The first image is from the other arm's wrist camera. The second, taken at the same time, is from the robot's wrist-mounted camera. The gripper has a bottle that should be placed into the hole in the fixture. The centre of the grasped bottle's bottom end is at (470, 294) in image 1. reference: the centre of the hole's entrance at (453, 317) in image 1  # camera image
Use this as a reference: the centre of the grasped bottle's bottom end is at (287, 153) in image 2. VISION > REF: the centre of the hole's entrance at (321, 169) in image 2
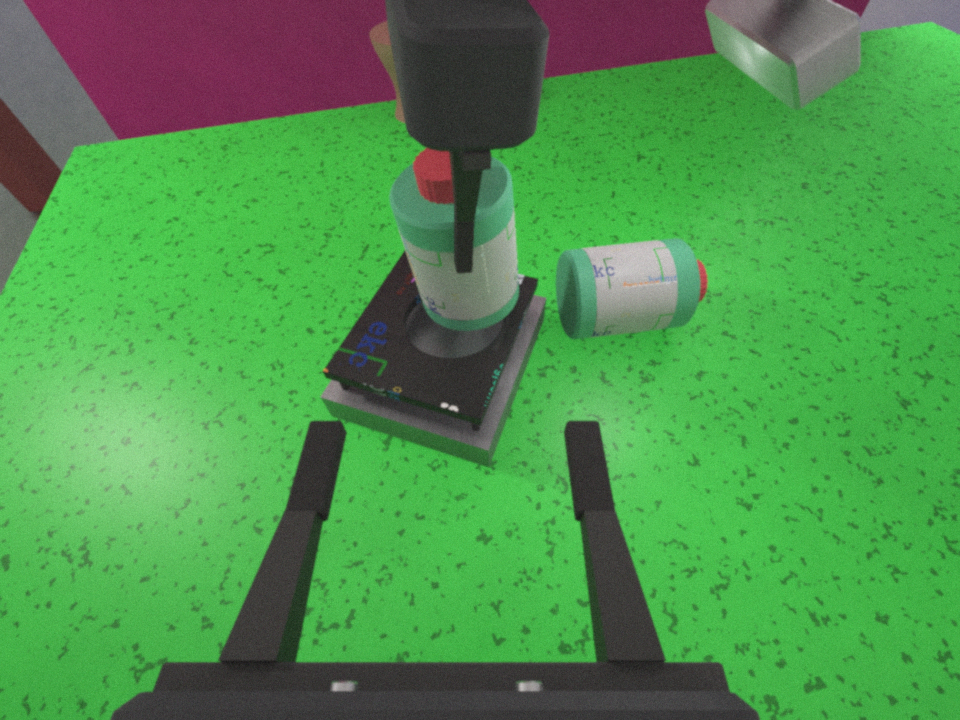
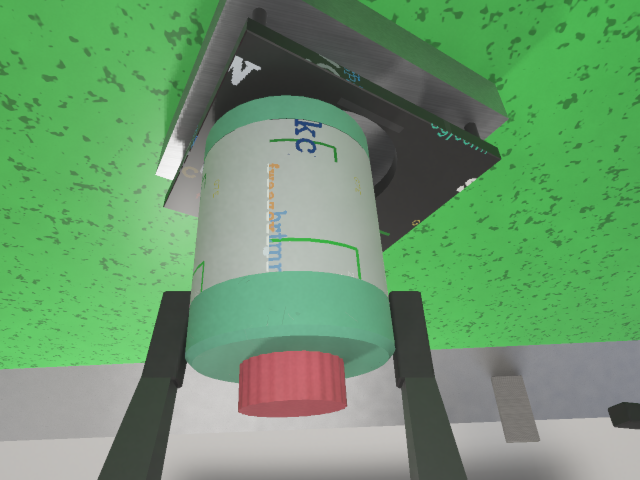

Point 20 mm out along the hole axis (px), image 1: (450, 294)
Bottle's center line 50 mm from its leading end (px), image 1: (458, 230)
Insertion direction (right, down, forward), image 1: [0.03, 0.58, 0.82]
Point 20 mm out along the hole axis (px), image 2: (323, 208)
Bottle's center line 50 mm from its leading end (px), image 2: (290, 275)
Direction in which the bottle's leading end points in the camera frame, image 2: [-0.05, -0.87, 0.49]
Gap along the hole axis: 4.3 mm
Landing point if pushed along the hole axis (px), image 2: (287, 145)
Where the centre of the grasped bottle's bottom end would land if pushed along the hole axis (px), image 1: (471, 299)
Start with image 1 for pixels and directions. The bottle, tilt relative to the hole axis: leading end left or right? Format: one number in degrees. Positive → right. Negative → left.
4.9
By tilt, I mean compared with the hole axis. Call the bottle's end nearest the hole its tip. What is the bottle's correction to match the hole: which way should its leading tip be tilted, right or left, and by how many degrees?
Left, 4.9 degrees
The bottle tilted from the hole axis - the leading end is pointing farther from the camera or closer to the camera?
Farther
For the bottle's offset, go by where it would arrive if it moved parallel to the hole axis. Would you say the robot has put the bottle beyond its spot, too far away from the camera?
Yes
